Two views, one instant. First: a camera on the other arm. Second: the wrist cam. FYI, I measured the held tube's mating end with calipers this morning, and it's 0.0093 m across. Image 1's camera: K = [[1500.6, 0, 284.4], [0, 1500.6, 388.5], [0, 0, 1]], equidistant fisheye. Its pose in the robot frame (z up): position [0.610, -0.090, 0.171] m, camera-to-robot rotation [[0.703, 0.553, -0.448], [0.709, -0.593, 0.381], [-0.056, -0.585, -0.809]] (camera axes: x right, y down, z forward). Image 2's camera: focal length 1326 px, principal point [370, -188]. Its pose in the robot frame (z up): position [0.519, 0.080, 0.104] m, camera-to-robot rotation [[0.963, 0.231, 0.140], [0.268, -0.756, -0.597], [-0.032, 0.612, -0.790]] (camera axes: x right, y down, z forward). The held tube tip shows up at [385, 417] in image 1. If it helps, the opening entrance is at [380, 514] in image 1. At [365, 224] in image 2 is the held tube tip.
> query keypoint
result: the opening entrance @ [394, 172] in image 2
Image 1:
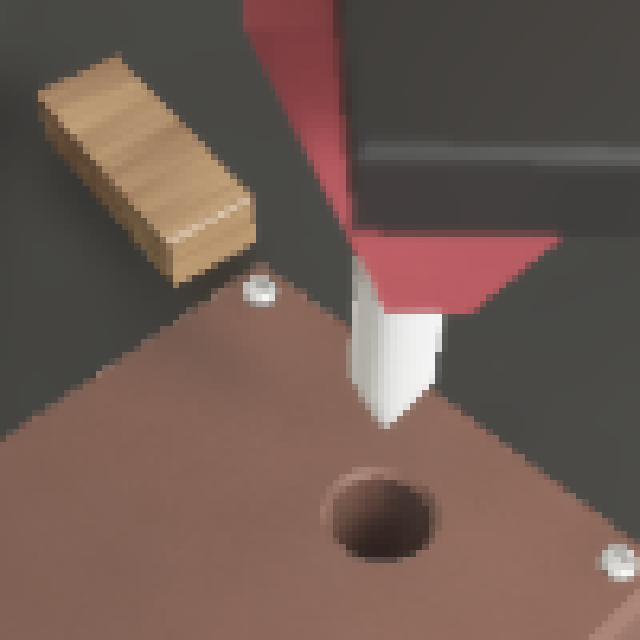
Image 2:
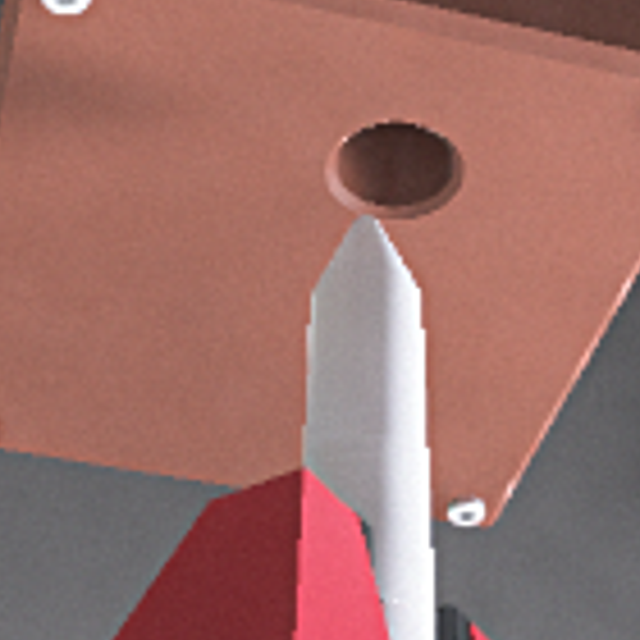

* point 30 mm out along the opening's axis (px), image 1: [402, 339]
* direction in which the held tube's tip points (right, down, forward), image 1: [-0.02, 0.65, 0.76]
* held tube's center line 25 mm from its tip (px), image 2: [365, 490]
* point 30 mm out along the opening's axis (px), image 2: [400, 456]
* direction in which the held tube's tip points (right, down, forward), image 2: [0.00, -0.53, 0.85]
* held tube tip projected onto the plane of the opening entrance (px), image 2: [366, 136]
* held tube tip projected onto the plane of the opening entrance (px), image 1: [378, 475]
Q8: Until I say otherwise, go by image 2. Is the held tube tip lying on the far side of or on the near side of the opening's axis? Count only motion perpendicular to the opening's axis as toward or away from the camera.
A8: near side
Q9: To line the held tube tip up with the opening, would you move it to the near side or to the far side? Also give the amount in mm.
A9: far side, 5.0 mm
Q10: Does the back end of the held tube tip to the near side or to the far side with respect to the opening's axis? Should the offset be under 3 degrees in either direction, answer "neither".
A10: neither
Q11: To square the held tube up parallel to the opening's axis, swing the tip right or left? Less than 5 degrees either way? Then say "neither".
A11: neither
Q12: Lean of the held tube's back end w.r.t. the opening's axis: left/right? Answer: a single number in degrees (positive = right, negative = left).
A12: 0
